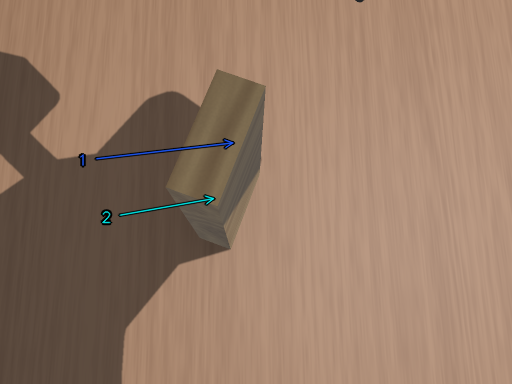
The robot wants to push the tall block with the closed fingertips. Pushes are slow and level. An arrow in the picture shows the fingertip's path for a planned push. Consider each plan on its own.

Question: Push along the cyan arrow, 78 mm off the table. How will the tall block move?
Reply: It starts to tip over.

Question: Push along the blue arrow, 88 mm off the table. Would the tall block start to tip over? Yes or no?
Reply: Yes
